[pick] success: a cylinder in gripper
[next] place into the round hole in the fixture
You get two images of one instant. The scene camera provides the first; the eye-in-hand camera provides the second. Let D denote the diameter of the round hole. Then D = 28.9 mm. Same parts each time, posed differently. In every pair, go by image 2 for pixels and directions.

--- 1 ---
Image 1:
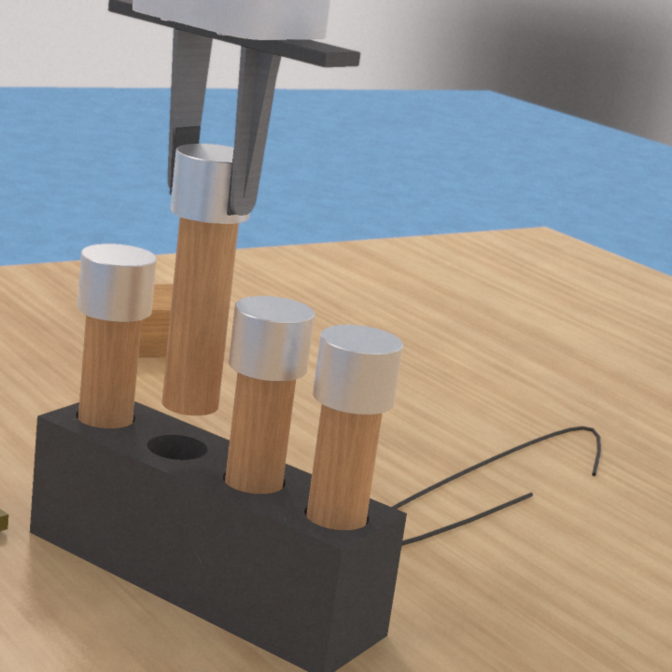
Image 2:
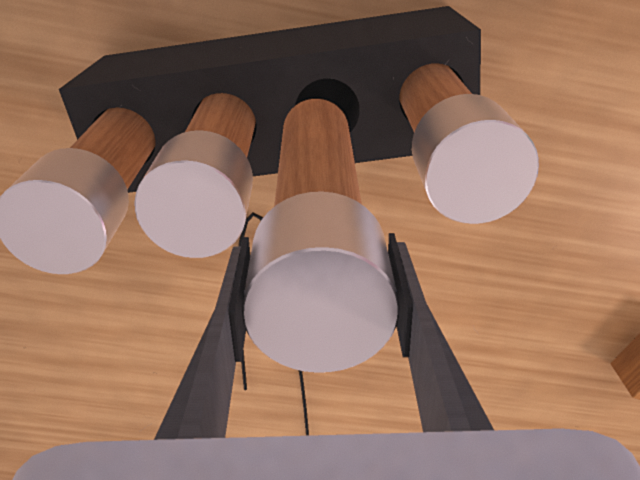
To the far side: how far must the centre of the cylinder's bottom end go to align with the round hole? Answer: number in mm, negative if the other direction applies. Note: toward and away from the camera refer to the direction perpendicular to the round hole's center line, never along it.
-0.3
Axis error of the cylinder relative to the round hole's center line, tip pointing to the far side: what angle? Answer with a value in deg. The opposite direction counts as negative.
0
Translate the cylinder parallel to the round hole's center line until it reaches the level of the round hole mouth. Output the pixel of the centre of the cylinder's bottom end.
(315, 112)
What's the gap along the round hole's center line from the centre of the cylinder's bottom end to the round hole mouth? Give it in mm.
23.6 mm

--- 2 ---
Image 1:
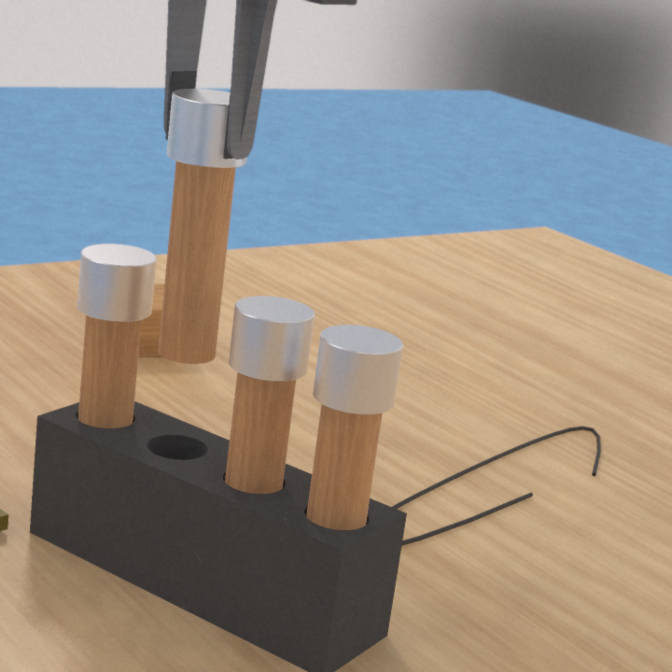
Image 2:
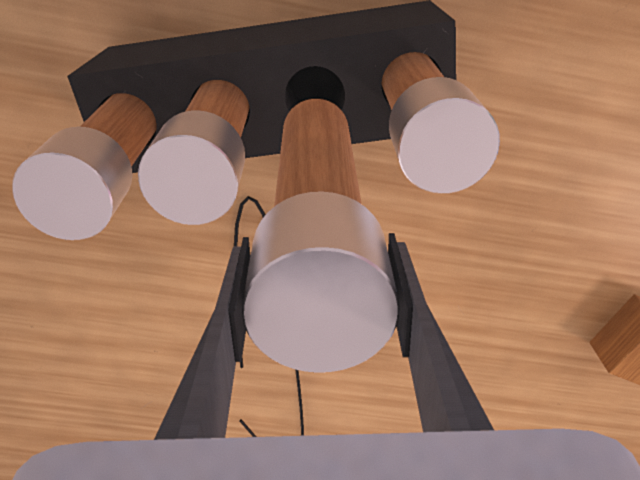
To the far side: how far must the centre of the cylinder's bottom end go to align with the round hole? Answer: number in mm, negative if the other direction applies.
0.0
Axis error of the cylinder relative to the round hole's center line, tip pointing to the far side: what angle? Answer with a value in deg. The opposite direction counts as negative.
0
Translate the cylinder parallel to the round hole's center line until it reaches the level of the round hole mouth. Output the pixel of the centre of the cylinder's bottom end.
(315, 96)
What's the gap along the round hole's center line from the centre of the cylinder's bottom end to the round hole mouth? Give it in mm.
47.5 mm

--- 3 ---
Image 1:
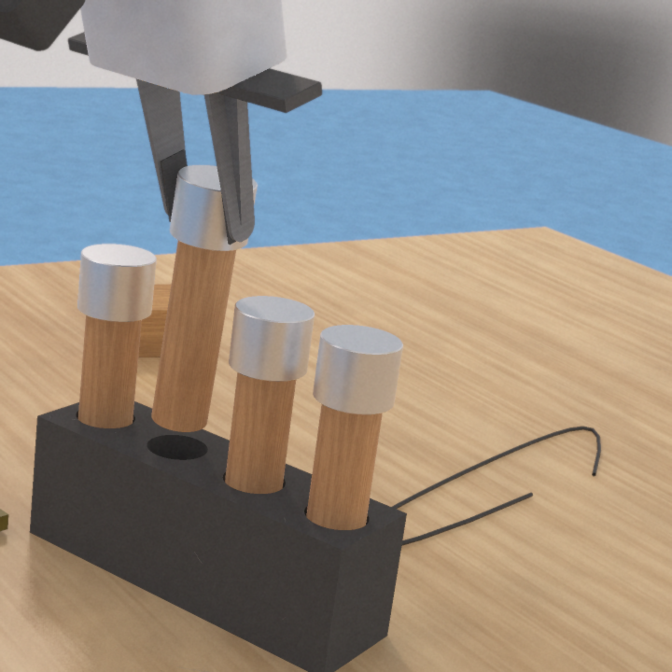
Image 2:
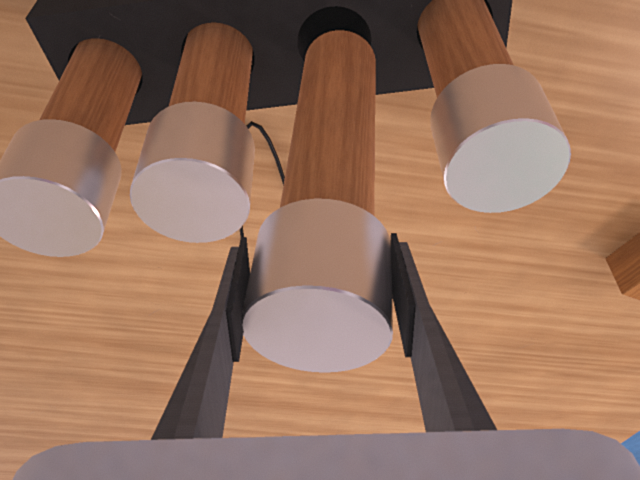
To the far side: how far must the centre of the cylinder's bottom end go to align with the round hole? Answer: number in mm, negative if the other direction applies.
-1.3
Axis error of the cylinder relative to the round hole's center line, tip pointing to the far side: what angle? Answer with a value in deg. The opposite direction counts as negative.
1
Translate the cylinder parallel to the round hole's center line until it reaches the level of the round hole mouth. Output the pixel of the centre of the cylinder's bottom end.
(338, 44)
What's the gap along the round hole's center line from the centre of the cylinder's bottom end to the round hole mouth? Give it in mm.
13.9 mm
